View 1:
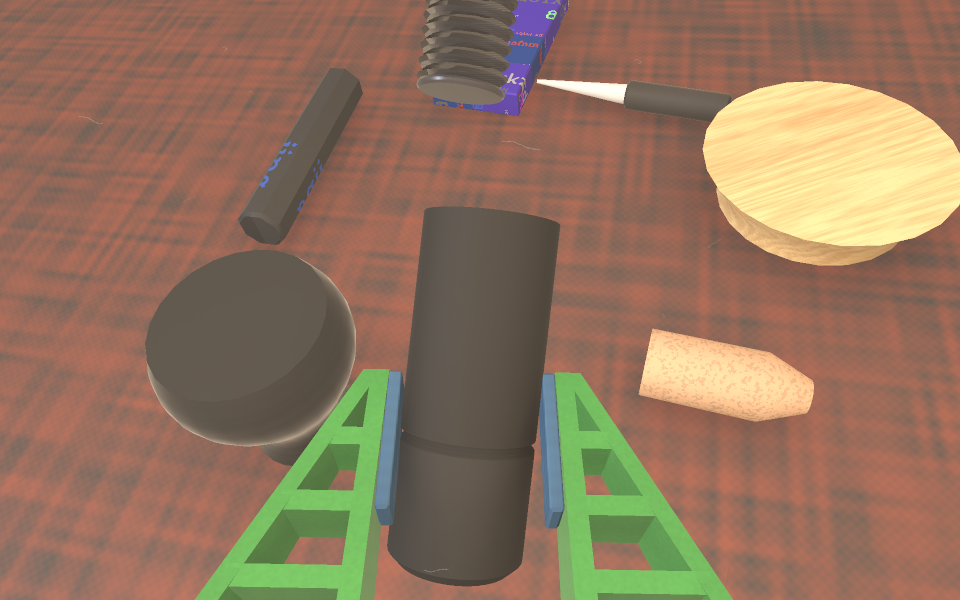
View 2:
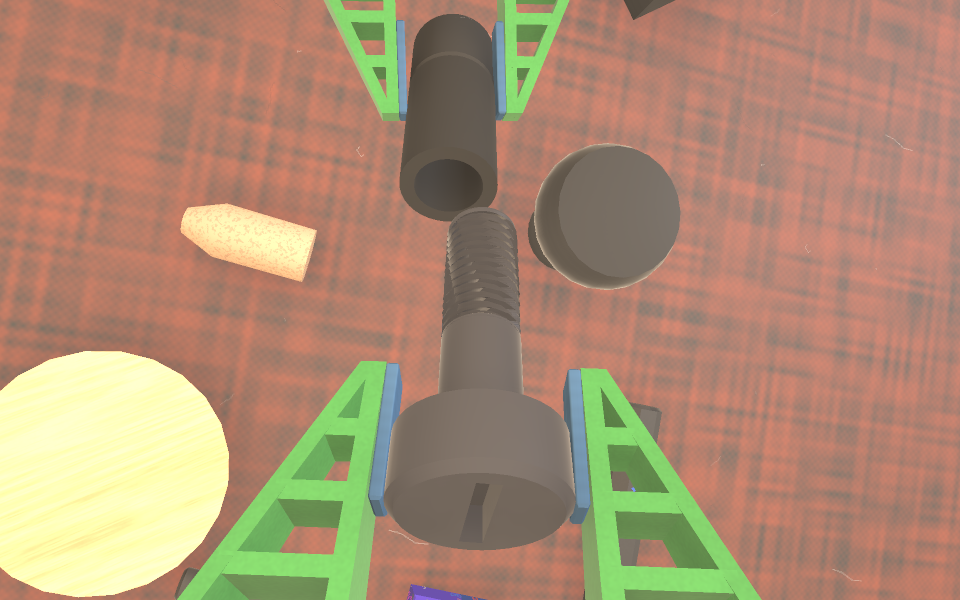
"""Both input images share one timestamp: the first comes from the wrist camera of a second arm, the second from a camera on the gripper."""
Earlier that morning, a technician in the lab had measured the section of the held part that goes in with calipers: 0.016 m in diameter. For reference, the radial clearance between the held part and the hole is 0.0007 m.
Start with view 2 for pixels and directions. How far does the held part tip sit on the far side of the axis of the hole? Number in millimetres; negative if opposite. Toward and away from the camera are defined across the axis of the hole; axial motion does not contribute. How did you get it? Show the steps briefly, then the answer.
View 2: tip at (482, 232), hole at (448, 186)
View 1: tip at (460, 94), hole at (492, 218)
Let g be the gap along the axis, d the offset away from view 2's camera, and s the offset to the right in view 2
s ≈ 8.2 mm
In view 2 it looks 10.0 mm out along the axis: 0.67 g + 0.74 d - 0.03 s = 10.0
In view 1 it looks 20.7 mm out along the axis: 0.99 g - 0.13 d + 0.01 s = 20.7
Solving: g = 20.2 mm, d = -4.5 mm
Answer: -4.5
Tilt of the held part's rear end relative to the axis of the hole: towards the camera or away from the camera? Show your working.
If it were straight, the held part would be seen about 46° from end-on
It's seen about 41° from end-on
Its rear end leans 46 - 41 = 5° towards the camera, so its tip points away from the camera
Answer: Towards
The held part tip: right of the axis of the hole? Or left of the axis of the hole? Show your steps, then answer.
Tip at (482, 232), hole at (448, 186)
Gap along the axis ≈ 20.2 mm
Pushed straight in, it lands at (481, 173)
Its miss has a component of 32.8 px right
Scale that way ≈ 4.01 px/mm
Offset = 32.8 / 4.01 = 8.2 mm
Answer: Right
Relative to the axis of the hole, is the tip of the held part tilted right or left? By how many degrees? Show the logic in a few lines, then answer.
Tip at (482, 232)
50 mm back along its center line: (480, 418)
If it were straight, that would be at (484, 432)
The difference has a component of 4.5 px left
At about 5.61 px/mm, that's 4.5 / 5.61 = 0.8 mm
Its rear end leans asin(0.8 / 50) = 1° that way, so its tip points right
Answer: Right, 1 degree
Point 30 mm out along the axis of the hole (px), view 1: (510, 54)
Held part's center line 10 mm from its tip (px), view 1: (467, 35)
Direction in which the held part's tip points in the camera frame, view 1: [-0.13, 0.99, 0.10]
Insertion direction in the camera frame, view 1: [-0.11, 0.99, 0.01]
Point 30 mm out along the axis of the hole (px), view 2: (445, 277)
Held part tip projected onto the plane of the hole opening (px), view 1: (447, 210)
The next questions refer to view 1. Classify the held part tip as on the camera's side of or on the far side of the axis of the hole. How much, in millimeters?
Camera's side, 4.7 mm
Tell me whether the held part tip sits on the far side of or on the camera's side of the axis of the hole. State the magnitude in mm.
Camera's side, 4.7 mm
